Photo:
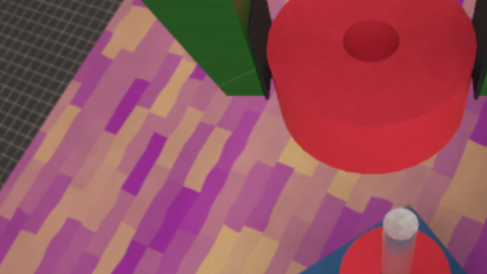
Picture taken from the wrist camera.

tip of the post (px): [400, 223]
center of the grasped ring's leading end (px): [372, 95]
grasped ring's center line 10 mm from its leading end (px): [371, 59]
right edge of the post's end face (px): [418, 224]
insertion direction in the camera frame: [0.00, 0.48, 0.88]
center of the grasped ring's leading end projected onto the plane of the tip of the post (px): [372, 202]

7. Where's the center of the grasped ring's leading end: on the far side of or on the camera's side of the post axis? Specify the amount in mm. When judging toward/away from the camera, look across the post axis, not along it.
far side, 5.5 mm

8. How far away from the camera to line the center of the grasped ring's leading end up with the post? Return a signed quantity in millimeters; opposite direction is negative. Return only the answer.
-5.5

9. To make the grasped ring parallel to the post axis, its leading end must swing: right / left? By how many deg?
left, 1 degree
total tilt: 1 degree
